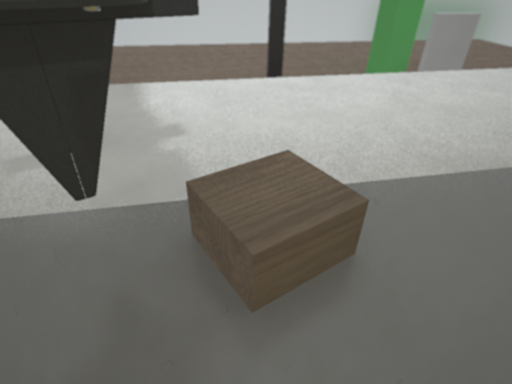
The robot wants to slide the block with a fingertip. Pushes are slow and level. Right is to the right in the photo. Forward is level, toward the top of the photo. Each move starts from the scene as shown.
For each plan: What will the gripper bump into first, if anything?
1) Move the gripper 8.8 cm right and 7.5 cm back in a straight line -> Nothing
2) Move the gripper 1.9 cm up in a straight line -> Nothing
